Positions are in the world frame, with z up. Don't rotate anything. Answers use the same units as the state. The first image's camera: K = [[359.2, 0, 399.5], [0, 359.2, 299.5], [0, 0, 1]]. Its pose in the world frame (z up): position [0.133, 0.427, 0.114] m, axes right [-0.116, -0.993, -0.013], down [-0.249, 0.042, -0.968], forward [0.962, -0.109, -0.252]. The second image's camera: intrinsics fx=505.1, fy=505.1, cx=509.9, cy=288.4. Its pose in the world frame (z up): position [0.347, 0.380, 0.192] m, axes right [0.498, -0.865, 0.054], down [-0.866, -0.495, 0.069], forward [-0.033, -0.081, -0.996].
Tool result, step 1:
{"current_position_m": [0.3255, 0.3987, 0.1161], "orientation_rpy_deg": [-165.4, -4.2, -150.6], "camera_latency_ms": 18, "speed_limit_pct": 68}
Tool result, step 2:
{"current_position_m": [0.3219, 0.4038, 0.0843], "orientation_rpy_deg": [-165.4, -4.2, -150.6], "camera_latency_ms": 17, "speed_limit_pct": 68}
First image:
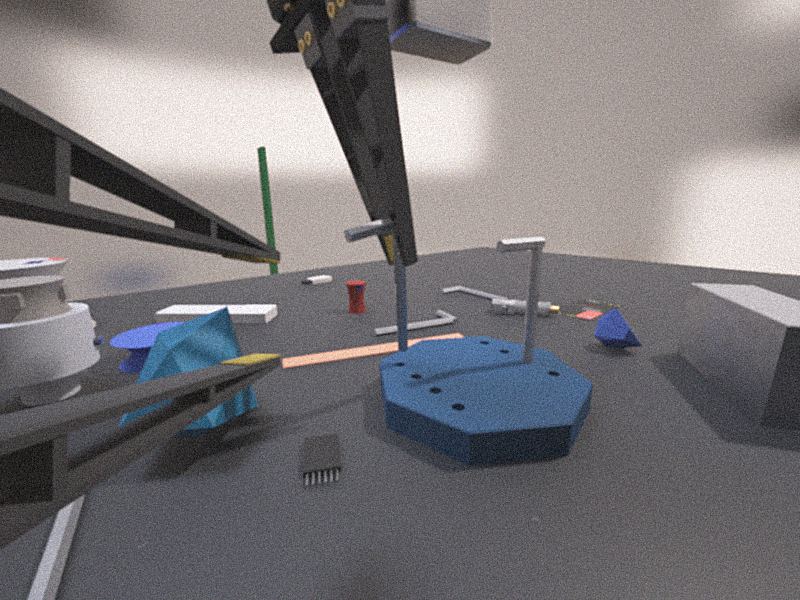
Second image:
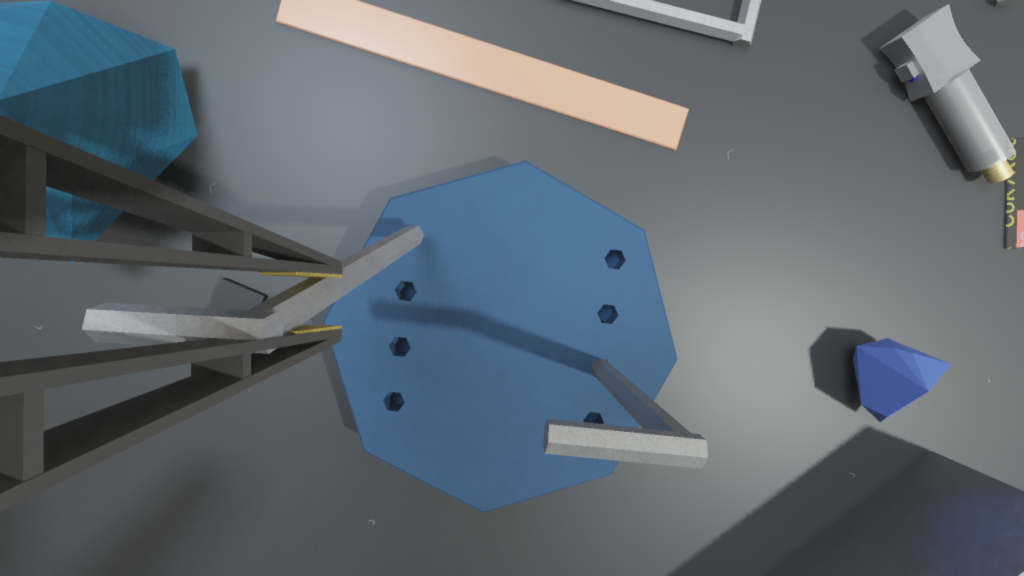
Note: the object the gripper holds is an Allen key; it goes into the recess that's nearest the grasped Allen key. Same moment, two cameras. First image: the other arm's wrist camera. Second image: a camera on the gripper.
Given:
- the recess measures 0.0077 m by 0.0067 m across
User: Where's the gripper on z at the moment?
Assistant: 0.0843 m
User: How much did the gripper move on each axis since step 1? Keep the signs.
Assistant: [-0.0036, 0.0051, -0.0318]
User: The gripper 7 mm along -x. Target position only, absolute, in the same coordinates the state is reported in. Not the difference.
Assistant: [0.3149, 0.4038, 0.0843]
